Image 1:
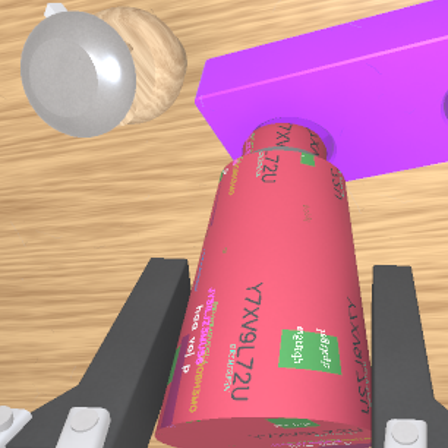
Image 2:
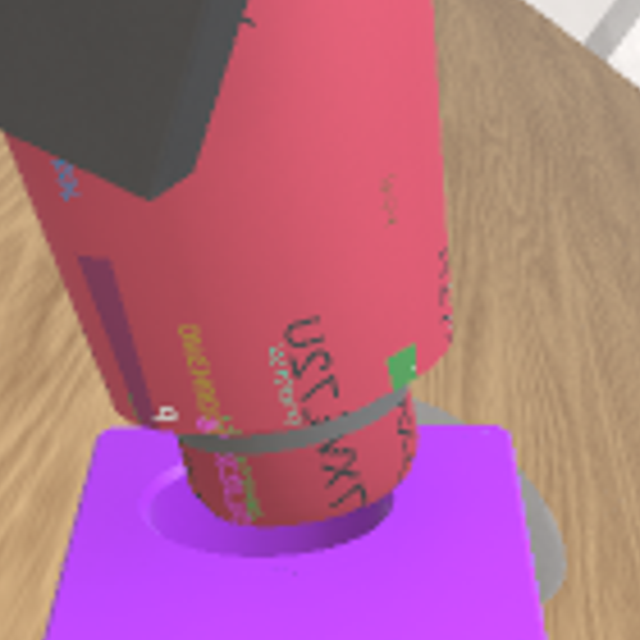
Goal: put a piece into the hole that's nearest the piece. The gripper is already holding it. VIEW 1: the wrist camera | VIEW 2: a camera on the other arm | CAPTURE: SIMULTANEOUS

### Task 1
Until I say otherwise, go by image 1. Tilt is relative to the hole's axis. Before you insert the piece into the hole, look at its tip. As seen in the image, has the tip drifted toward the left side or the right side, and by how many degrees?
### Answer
The left side, 4 degrees

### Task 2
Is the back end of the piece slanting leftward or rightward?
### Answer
It slants rightward.

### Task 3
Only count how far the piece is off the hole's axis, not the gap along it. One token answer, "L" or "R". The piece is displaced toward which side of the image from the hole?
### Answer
L

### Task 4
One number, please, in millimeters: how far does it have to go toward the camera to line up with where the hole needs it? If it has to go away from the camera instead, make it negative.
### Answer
-3.6 mm

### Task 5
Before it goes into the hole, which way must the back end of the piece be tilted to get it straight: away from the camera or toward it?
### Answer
The back end must be tilted 10° toward the camera.

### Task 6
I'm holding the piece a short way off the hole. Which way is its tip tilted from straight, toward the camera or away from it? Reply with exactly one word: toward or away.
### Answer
toward
